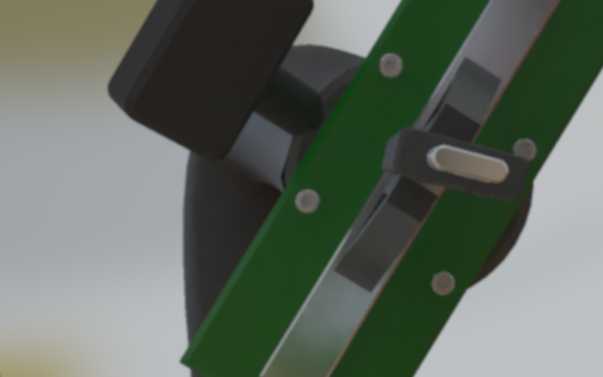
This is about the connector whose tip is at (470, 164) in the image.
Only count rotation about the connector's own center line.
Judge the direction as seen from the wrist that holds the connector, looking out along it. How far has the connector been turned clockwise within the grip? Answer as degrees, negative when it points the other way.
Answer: 17
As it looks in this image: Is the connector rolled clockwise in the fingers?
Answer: No
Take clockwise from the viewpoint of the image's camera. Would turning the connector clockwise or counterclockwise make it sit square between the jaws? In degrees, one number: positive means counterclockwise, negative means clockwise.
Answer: -17
